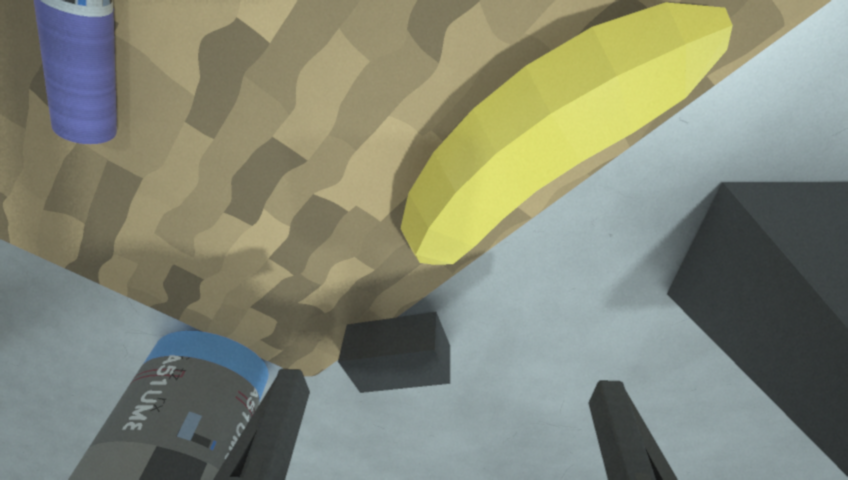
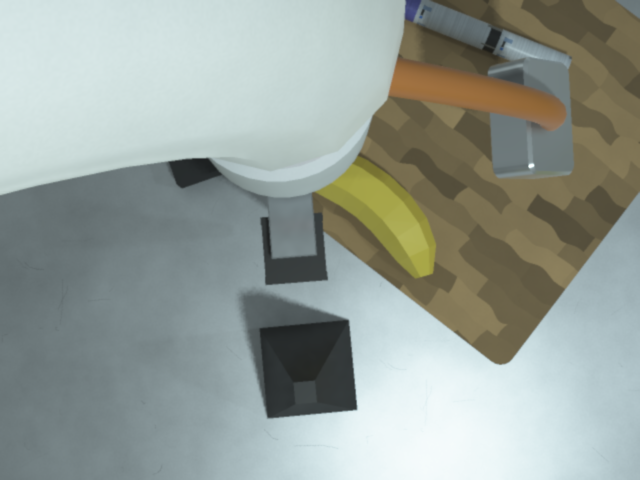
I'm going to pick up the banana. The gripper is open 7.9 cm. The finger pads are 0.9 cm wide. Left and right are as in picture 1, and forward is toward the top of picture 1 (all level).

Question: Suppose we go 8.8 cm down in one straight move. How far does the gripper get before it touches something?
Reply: About 6.4 cm
